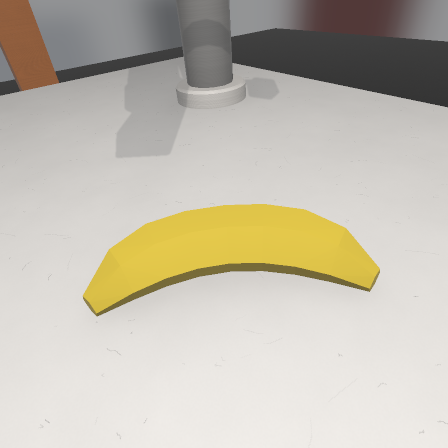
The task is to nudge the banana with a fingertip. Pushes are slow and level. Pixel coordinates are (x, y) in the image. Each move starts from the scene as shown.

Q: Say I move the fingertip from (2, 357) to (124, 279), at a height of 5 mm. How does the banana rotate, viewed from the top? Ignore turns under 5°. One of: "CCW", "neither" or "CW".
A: CW

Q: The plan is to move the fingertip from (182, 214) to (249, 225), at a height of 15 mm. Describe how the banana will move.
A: It slides, and turns clockwise by about 10° (seen from above).

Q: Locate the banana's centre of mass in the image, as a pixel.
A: (228, 248)
